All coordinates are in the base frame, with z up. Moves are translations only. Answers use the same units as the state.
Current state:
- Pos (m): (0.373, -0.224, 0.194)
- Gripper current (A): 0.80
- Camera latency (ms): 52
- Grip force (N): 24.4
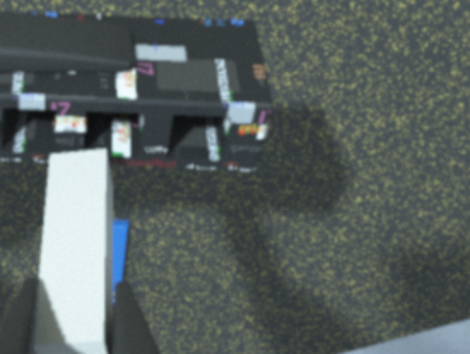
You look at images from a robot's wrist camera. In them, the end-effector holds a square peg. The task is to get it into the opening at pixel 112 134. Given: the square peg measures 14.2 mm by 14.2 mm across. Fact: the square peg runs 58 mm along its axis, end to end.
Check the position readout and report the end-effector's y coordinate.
-0.224
